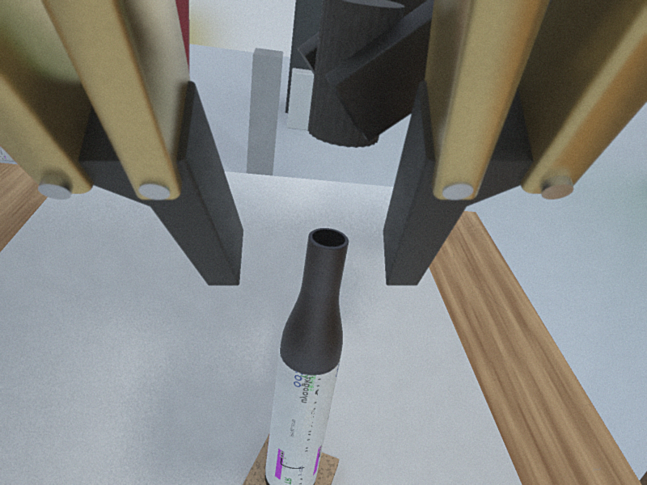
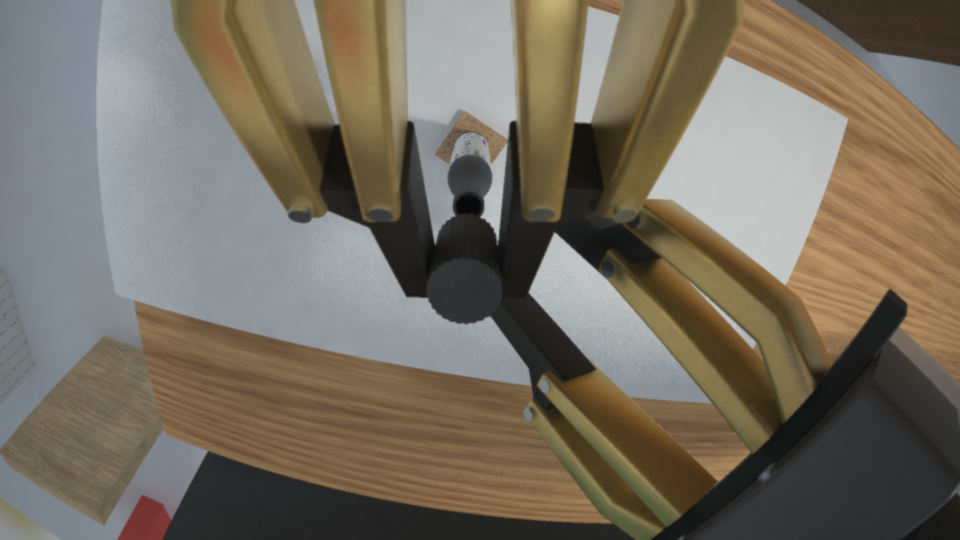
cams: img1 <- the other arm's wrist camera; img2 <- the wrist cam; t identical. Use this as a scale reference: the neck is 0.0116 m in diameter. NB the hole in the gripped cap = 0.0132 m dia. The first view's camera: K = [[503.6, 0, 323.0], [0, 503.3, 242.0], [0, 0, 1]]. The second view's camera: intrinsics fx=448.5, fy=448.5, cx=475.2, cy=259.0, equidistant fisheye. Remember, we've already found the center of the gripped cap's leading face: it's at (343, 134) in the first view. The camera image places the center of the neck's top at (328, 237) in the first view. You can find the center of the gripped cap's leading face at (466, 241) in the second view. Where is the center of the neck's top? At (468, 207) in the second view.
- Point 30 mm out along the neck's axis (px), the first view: (345, 136)
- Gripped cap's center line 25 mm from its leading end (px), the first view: (359, 27)
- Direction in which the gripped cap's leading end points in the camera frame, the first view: [-0.13, 0.85, 0.52]
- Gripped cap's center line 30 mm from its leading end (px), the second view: (464, 291)
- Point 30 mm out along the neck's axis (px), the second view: (467, 239)
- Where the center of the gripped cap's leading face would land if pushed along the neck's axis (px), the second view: (468, 208)
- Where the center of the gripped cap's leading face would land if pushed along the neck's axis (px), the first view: (326, 237)
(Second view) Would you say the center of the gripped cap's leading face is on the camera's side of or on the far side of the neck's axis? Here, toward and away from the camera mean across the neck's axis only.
Far side
